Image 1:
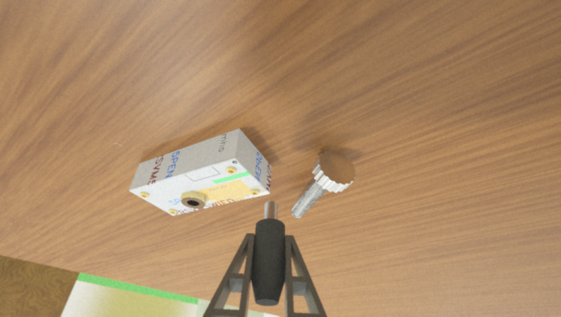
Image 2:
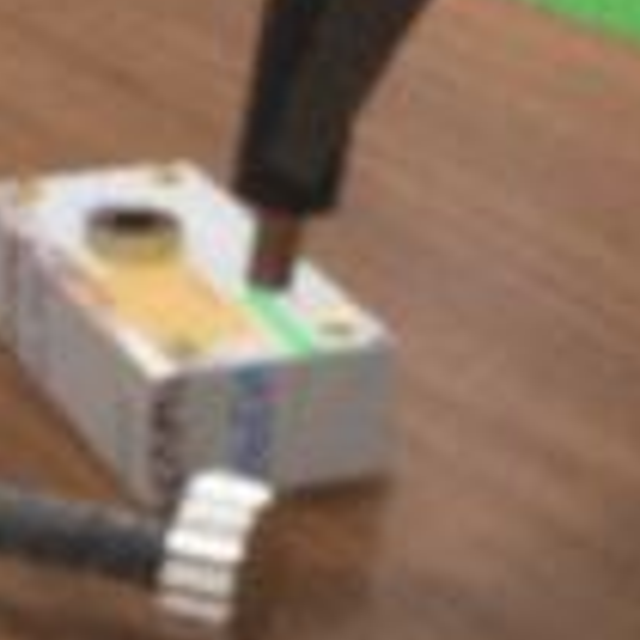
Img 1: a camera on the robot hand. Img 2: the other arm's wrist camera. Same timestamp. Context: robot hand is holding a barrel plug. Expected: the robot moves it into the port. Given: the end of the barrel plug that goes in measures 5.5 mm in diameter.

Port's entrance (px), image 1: (193, 203)
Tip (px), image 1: (271, 203)
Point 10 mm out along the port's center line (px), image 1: (188, 221)
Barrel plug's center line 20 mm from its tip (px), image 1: (269, 247)
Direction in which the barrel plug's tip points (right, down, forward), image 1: [0.04, -0.74, 0.67]
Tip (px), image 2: (267, 289)
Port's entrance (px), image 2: (134, 221)
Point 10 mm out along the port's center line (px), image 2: (136, 146)
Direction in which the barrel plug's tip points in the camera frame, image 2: [-0.19, 0.84, 0.51]
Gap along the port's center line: 8.4 mm
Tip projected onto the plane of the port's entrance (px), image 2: (263, 359)
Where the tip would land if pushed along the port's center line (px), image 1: (272, 186)
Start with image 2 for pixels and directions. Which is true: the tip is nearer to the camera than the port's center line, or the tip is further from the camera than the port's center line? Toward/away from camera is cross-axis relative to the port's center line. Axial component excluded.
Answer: Nearer
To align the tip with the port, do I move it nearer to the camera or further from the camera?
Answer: Further
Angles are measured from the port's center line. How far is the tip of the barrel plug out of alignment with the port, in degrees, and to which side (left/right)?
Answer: 7 degrees, left
